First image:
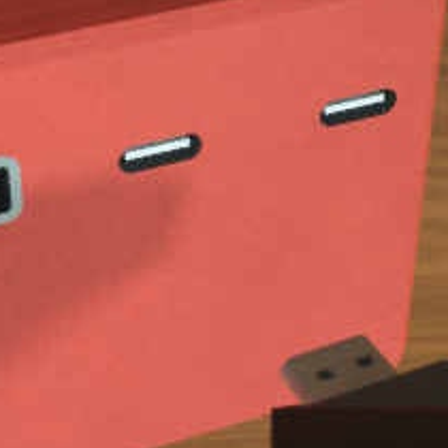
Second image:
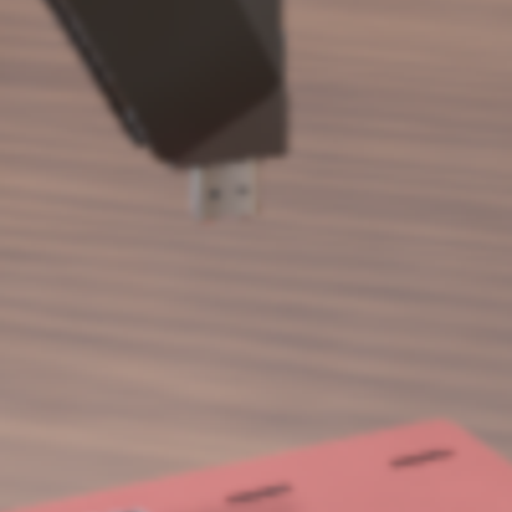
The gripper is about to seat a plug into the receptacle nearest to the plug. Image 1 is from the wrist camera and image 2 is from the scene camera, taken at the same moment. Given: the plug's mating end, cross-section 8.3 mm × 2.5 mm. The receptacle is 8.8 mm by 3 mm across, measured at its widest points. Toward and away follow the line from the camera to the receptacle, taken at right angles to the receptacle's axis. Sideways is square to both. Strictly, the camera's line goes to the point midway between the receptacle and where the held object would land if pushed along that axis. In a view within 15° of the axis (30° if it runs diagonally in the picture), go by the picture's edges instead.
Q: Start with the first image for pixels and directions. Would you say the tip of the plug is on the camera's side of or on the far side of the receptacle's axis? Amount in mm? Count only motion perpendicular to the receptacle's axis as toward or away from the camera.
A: 1.1 mm to the camera's side
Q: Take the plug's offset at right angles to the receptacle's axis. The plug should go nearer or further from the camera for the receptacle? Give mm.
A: Further, 1.1 mm.
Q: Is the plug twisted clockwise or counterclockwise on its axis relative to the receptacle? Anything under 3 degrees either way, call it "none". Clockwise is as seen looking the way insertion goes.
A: none
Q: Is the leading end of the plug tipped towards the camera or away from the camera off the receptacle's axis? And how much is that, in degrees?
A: 2 degrees towards
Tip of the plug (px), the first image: [322, 355]
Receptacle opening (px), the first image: [160, 153]
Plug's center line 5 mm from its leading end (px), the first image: [354, 392]
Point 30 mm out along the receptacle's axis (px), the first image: [297, 333]
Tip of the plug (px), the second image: [227, 217]
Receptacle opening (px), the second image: [259, 493]
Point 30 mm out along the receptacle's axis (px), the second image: [234, 257]
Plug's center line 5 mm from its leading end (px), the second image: [225, 176]
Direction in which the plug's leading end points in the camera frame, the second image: [0.03, 0.89, 0.45]
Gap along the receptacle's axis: 34.7 mm
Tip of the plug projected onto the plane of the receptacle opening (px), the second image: [255, 491]
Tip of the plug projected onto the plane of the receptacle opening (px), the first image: [160, 142]
